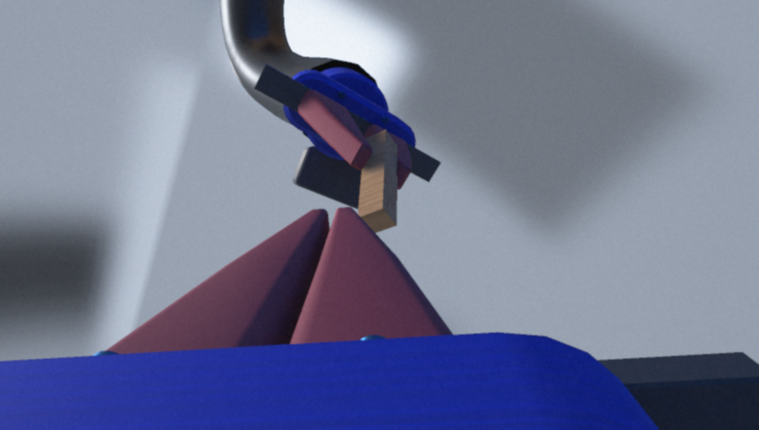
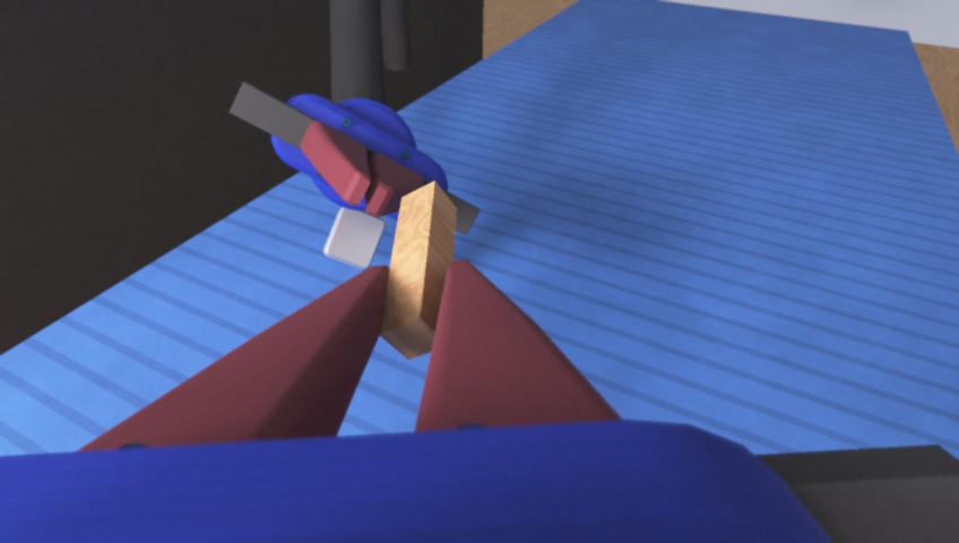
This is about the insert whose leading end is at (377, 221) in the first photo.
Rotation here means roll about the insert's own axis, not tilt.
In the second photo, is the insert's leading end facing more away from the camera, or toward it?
Away

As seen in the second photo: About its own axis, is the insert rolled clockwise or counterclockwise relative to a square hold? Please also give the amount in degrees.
Counterclockwise, 27°
